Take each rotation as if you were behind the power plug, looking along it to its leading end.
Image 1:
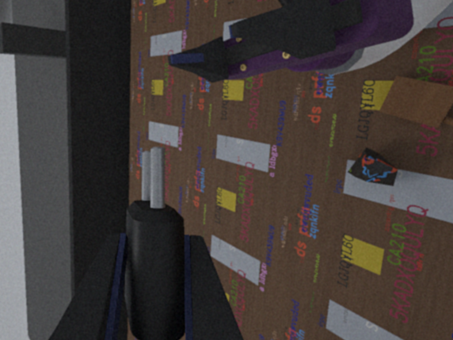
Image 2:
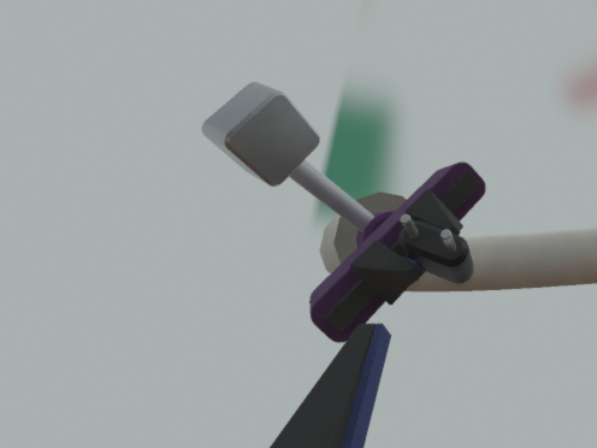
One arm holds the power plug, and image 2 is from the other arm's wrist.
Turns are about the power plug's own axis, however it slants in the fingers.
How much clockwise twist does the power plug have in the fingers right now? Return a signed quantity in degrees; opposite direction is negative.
17.9
